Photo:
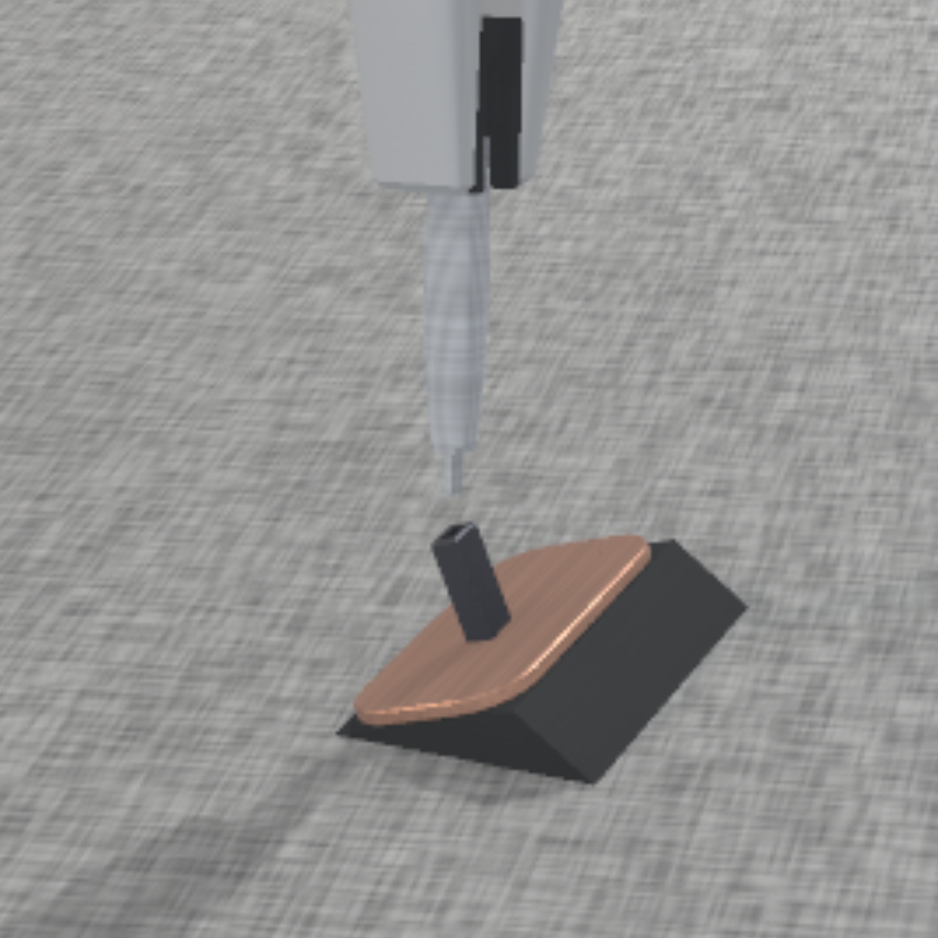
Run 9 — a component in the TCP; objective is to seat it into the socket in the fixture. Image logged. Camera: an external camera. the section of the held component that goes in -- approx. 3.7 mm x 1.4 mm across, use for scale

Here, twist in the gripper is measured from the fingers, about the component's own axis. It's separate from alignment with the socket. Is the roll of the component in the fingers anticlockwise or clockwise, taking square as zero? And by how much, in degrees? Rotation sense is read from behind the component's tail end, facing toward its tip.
Hard to tell from this view: somewhere between 21.0 deg clockwise and 44.0 deg anticlockwise. A closer look or another angle would help.

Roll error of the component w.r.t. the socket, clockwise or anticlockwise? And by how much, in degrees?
Can't tell exactly from this view: probably between 18.0 deg clockwise and 47.0 deg anticlockwise. A closer look or another angle would help.

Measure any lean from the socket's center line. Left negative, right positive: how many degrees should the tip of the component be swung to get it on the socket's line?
21.3°

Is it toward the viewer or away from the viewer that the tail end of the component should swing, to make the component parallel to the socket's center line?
Toward

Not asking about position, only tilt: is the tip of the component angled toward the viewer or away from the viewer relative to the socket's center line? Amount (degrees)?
4.9 deg toward

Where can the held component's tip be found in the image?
(452, 494)

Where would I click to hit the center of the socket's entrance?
(452, 532)

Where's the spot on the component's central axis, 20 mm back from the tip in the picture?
(455, 360)

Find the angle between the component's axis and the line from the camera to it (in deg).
79.7

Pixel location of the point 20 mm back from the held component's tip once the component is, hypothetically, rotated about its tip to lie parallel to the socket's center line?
(406, 371)

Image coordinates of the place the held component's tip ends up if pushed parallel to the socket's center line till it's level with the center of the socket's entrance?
(463, 524)

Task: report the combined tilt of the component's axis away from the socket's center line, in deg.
21.8
